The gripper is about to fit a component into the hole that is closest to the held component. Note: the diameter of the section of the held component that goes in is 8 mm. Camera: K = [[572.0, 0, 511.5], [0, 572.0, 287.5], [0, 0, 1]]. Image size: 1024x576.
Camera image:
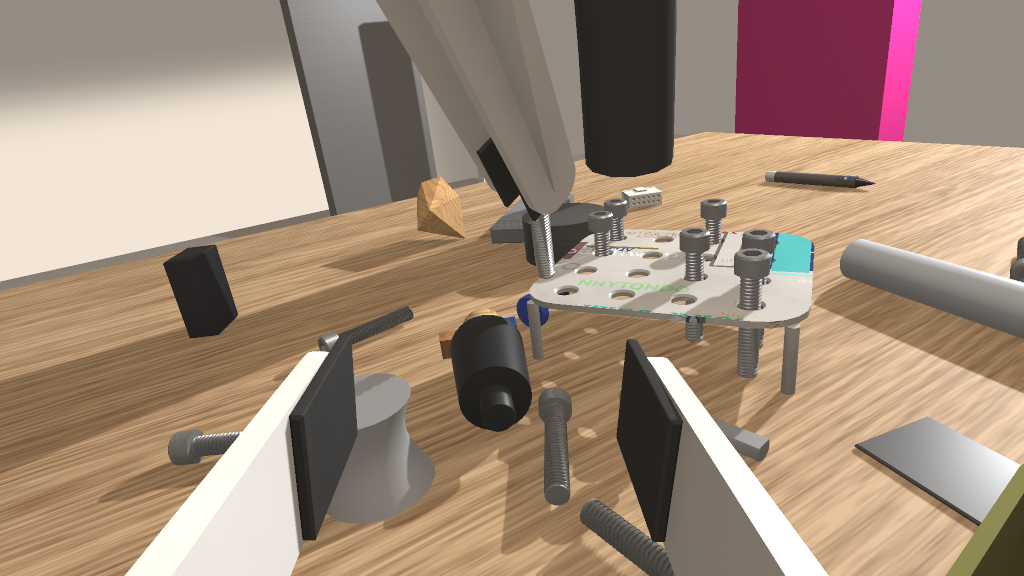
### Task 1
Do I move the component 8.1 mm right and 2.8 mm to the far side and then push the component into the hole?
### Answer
No. Swing the component's tail end 23° to the far side, pivoting on its leading end. Then make that move, and push it straight in.
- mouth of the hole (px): (566, 290)
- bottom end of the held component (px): (546, 273)
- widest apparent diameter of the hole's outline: 21 px
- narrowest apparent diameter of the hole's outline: 8 px
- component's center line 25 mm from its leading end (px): (541, 227)
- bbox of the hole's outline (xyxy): [555, 286, 577, 294]
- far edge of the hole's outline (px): (565, 286)
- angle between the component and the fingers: 17°
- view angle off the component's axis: 47°
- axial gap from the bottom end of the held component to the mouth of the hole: 10.0 mm
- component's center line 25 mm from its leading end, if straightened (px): (540, 217)
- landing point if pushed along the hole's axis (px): (548, 294)
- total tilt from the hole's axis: 23°
